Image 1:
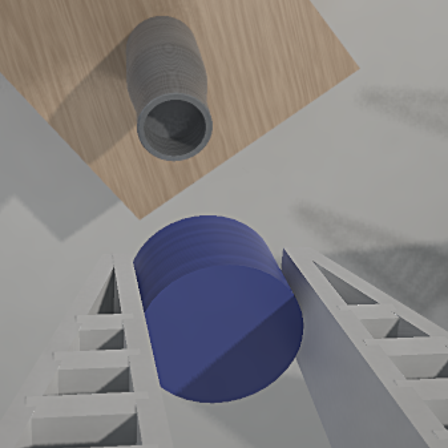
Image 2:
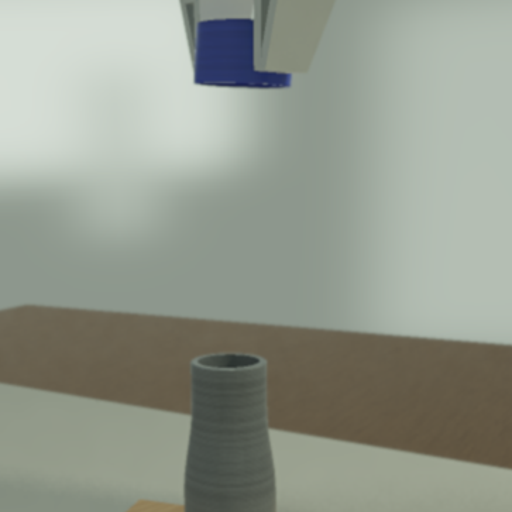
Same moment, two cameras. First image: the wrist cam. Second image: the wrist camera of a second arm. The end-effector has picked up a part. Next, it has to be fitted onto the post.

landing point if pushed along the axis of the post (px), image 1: (172, 110)
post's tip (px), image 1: (174, 128)
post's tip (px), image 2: (228, 360)
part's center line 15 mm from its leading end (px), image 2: (246, 26)
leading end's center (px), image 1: (201, 279)
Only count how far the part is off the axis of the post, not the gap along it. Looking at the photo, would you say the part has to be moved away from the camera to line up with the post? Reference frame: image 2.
No
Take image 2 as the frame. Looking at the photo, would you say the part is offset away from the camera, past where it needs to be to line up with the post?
Yes
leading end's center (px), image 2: (241, 85)
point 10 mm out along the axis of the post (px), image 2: (228, 327)
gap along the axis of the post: 76.8 mm
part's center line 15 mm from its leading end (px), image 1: (220, 335)
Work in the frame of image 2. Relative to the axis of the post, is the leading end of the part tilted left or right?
left
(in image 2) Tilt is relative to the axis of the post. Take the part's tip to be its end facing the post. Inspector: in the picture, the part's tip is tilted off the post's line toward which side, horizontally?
Left
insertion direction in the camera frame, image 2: [0.04, 0.97, 0.24]
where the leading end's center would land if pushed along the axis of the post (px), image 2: (242, 357)
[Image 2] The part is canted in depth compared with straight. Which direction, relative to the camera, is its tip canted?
Away from the camera
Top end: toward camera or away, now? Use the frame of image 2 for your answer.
toward
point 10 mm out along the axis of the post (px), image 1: (177, 143)
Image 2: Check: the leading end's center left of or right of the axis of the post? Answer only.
right
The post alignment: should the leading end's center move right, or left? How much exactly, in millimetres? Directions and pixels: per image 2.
left, 4.2 mm
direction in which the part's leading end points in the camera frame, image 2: [-0.04, 0.96, 0.29]
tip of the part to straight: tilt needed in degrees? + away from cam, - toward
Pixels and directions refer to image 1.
-2°
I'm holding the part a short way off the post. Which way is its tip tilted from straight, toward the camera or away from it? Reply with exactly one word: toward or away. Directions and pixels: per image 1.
away
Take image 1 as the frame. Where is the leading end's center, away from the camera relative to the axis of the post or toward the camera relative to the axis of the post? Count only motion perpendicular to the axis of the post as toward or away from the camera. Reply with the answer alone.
toward
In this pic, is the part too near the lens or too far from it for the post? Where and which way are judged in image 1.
Too near
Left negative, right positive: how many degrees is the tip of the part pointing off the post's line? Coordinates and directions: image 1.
-5°
